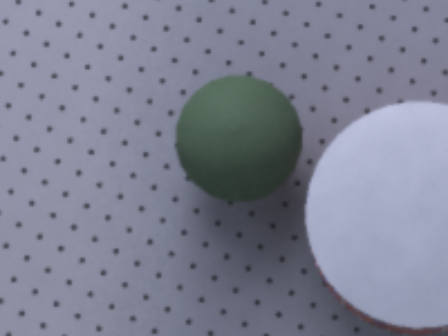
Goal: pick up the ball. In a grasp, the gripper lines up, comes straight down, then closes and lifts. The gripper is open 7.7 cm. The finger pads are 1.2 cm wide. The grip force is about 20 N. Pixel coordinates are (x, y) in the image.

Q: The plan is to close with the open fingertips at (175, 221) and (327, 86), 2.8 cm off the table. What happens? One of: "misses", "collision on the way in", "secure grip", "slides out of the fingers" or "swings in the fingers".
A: secure grip
